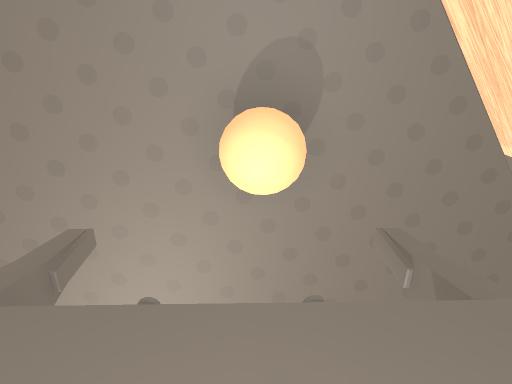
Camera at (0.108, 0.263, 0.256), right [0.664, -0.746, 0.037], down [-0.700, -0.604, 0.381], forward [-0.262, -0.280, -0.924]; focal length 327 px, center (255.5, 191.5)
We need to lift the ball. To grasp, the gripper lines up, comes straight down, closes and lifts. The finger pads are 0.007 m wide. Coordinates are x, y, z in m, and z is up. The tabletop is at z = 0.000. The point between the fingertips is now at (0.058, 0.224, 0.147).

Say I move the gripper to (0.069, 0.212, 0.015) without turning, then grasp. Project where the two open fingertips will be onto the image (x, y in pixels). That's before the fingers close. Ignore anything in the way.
(190, 147) and (330, 148)

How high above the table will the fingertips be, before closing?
0.015 m

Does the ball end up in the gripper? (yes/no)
yes

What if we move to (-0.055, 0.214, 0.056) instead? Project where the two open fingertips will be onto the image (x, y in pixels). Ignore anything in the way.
(75, 283) and (220, 282)

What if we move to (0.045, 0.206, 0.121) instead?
(135, 248) and (356, 246)

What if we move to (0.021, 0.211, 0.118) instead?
(102, 271) and (313, 269)

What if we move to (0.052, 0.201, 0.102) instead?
(162, 225) and (361, 224)
